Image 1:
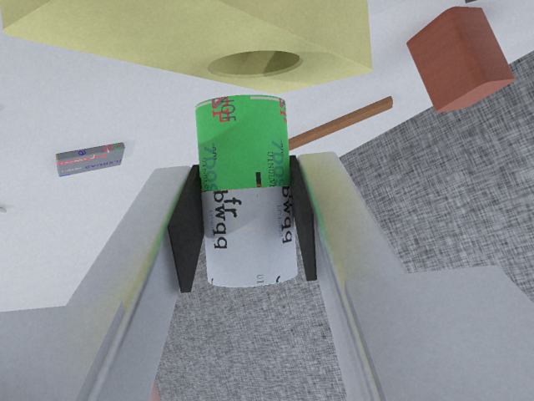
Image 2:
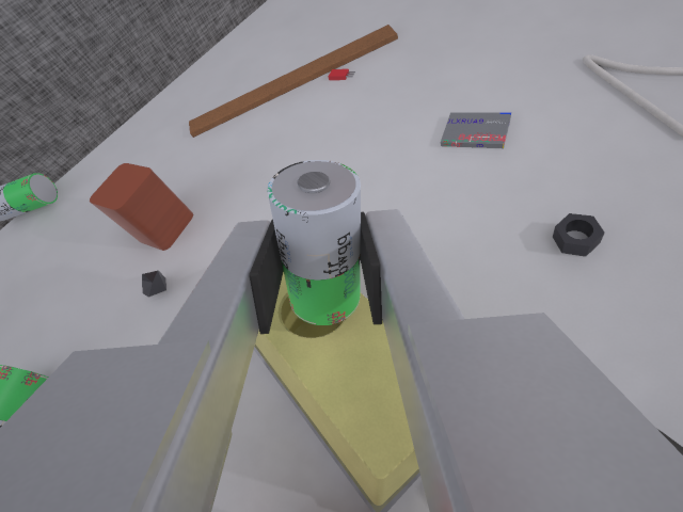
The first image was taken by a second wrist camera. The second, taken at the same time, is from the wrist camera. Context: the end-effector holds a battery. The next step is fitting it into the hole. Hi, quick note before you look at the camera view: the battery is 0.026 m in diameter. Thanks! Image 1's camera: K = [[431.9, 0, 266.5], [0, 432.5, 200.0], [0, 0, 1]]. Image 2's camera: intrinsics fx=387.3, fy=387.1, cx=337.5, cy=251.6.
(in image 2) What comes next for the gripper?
Shift the battery 0.5 cm left and 0.5 cm away from the camera. Then push it straight in.
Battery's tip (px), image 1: [240, 104]
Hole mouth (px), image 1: [255, 65]
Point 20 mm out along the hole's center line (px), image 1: [261, 133]
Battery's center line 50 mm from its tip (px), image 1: [252, 277]
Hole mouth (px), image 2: [313, 307]
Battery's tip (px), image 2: [324, 296]
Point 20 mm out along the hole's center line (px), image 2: [308, 273]
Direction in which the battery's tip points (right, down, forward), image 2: [0.04, 0.71, 0.71]
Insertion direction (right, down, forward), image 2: [0.05, 0.72, 0.70]
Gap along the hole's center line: 1.2 cm
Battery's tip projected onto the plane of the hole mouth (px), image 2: [327, 315]
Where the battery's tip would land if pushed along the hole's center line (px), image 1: [236, 63]

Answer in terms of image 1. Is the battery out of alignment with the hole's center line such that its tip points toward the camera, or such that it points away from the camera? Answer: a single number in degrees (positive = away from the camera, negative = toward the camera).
1

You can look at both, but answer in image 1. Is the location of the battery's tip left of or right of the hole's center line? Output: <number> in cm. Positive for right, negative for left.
-0.5
